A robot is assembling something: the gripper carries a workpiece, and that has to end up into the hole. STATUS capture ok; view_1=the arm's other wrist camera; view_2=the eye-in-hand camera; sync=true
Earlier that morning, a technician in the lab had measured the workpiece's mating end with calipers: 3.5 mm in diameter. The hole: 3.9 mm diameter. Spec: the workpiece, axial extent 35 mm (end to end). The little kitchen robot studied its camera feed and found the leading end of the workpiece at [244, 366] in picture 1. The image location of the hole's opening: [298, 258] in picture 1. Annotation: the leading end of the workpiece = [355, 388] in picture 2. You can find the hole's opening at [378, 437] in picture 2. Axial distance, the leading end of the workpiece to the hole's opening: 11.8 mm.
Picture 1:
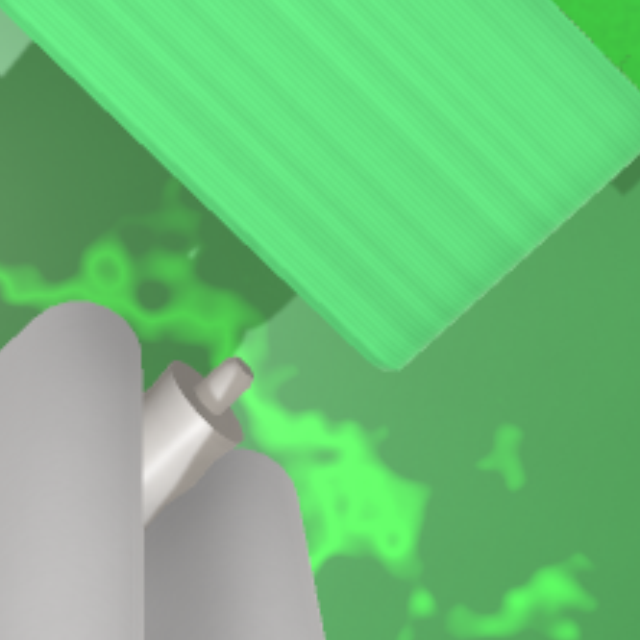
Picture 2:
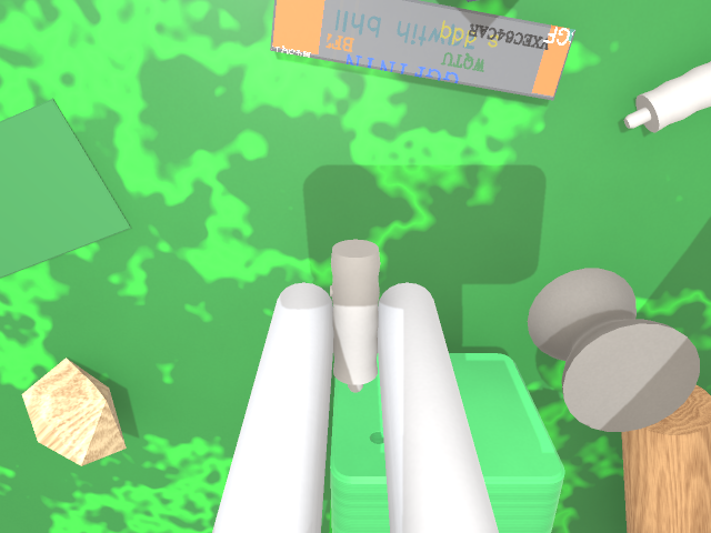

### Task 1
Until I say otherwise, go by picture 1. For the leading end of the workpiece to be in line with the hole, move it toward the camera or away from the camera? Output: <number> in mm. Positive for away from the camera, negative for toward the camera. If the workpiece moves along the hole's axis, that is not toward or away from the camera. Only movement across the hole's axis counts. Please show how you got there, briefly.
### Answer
Picture 1: tip at [244, 366], hole at [298, 258]
Picture 2: tip at [355, 388], hole at [378, 437]
Let g be the gap along the axis, d the offset away from picture 1's camera, and s the offset downward in picture 1
s ≈ 4.0 mm
In picture 1 it looks 10.8 mm out along the axis: 0.98 g - 0.18 d = 10.8
In picture 2 it looks 10.3 mm out along the axis: 0.73 g + 0.63 d - 0.27 s = 10.3
Solving: g = 11.8 mm, d = 4.4 mm
Answer: -4.4
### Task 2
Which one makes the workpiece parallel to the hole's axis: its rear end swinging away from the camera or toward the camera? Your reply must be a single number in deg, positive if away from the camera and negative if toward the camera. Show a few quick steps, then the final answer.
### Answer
Tip at [244, 366]
10 mm back along its center line: [170, 434]
If it were straight, that would be at [170, 434]
The difference has a component of 0.0 px away from the camera
At about 3.22 px/mm, that's 0.0 / 3.22 = 0.0 mm
Its rear end leans asin(0.0 / 10) = 0° that way
Answer: 0
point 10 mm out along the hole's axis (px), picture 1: [221, 330]
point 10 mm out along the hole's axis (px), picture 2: [379, 403]
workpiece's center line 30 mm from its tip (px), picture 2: [355, 270]
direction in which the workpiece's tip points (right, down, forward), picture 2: [0.00, 0.90, 0.43]
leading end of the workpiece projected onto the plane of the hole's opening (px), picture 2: [355, 428]
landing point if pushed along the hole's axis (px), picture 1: [333, 284]
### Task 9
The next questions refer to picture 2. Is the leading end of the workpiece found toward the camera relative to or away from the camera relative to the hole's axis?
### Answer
away
